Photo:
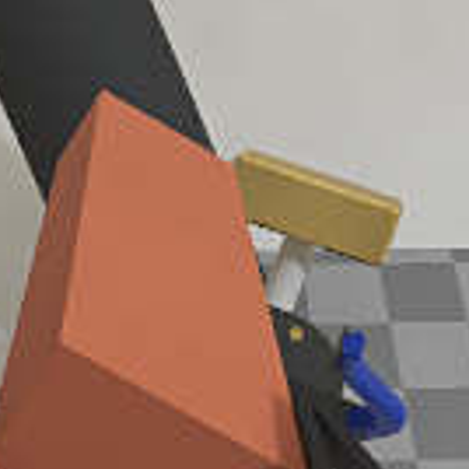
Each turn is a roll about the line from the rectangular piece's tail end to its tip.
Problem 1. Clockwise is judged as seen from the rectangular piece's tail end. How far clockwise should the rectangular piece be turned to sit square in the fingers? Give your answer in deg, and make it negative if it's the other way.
-30
